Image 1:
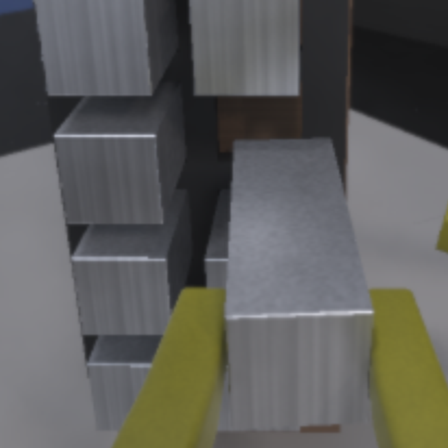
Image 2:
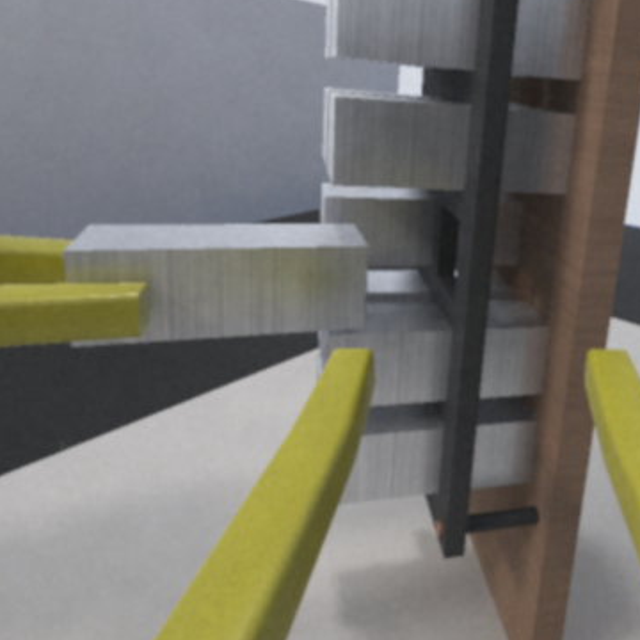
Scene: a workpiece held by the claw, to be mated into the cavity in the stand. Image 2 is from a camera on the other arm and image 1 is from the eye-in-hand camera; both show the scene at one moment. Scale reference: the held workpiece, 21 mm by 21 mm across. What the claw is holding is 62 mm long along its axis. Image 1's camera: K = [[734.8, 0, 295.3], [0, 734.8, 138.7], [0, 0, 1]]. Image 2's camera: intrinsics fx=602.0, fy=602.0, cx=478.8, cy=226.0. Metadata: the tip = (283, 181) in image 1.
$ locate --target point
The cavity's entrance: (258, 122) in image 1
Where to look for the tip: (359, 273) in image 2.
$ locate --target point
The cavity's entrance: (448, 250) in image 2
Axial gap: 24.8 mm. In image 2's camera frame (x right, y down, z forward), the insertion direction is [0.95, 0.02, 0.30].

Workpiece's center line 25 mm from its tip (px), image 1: (288, 240)
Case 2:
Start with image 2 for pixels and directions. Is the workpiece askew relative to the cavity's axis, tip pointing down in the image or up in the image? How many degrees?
1 degree up
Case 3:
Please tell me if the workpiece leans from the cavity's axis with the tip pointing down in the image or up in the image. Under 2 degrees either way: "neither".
neither
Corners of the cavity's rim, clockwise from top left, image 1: (213, 82), (301, 82), (301, 162), (217, 162)
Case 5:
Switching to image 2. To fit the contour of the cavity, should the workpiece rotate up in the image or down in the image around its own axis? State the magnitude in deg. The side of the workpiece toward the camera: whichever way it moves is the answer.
0 degrees
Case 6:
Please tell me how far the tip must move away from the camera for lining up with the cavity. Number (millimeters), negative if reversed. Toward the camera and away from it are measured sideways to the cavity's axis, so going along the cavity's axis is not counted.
5
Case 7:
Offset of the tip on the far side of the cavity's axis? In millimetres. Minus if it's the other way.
-5
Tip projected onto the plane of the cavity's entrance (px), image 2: (452, 272)
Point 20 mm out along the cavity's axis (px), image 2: (375, 250)
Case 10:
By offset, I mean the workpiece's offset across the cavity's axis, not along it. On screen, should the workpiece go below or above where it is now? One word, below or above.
above
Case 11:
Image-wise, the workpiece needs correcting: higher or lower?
Higher
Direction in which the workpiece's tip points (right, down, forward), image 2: [0.94, 0.00, 0.35]
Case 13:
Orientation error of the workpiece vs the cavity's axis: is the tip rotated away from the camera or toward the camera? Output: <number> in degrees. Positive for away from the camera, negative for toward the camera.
3
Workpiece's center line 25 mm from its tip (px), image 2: (256, 276)
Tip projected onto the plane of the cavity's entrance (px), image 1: (285, 138)
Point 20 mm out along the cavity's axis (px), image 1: (253, 156)
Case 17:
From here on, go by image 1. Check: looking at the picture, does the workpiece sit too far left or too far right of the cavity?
Too far right
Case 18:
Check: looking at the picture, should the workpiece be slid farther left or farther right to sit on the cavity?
Farther left
